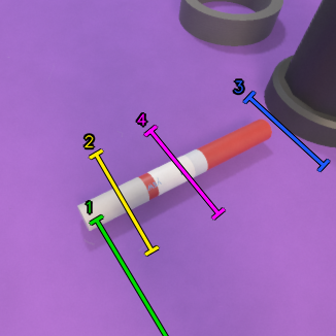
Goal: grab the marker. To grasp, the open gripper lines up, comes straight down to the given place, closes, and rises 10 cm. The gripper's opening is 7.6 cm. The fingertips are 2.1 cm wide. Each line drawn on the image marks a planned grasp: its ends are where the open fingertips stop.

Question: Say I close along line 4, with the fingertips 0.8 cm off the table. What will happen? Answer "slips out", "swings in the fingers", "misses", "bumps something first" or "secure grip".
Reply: secure grip
